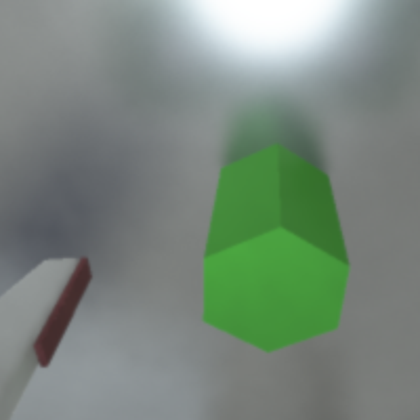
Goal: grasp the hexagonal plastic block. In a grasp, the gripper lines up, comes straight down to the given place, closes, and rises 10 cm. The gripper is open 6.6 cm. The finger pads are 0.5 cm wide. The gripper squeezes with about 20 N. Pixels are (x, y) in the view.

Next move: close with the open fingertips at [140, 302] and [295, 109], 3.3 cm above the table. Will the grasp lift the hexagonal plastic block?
No.
